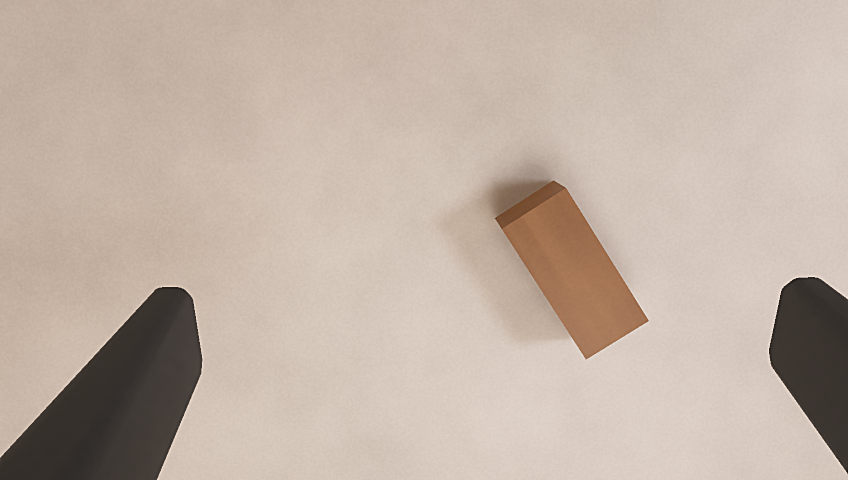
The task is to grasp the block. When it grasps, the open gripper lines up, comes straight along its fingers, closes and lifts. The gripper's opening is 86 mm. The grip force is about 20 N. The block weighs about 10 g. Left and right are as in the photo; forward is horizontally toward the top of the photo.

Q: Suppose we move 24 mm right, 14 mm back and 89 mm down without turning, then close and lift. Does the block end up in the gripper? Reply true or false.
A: false

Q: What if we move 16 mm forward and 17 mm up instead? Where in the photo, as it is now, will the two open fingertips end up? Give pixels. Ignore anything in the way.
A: [152, 248] and [847, 237]

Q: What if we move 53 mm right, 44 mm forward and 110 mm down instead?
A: [490, 59] and [799, 54]

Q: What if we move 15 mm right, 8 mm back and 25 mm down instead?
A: [321, 329] and [791, 321]

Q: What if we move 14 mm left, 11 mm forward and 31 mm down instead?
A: [164, 226] and [629, 219]

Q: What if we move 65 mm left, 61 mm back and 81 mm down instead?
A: [47, 465] and [374, 460]
